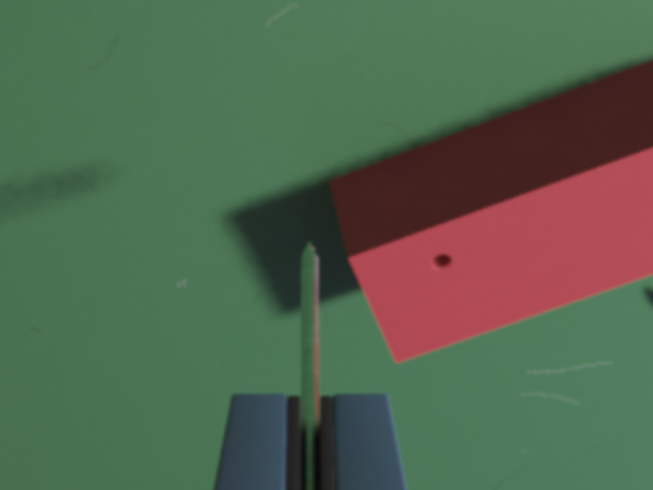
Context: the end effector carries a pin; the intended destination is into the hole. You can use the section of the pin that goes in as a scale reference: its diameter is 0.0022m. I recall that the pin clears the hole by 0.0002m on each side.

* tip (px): (309, 242)
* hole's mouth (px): (441, 261)
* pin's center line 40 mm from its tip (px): (310, 473)
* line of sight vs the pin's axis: 40°
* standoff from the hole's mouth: 9.2 mm
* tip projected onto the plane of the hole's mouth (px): (299, 200)
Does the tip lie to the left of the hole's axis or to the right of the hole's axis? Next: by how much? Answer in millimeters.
left, 17.5 mm
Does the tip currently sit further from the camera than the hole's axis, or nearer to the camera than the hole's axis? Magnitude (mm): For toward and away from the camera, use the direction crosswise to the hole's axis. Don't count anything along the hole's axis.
nearer, 19.4 mm
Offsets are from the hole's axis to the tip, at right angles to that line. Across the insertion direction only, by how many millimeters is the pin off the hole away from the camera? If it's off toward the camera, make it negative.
-19.4 mm
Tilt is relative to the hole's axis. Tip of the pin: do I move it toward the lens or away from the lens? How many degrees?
Toward the lens, 3°
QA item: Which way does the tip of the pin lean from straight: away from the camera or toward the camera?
The tip leans 3° away from the camera.
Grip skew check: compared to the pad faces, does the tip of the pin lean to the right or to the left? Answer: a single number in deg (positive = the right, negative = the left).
0
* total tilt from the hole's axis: 8°
